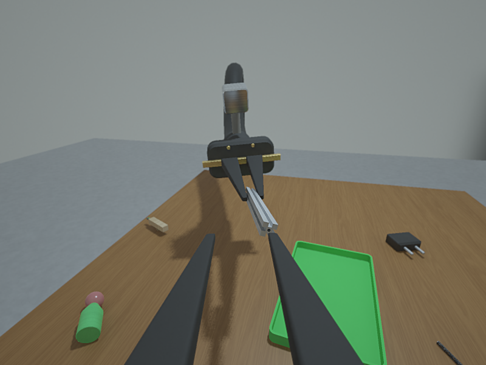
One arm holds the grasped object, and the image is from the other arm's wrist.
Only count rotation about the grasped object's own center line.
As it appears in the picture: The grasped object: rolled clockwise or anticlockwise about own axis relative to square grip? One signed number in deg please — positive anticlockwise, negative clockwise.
-21
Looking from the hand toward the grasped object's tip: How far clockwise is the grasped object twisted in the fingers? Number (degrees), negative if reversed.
-21
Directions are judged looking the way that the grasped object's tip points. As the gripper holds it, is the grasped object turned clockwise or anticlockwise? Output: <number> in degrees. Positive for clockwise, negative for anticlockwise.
-21
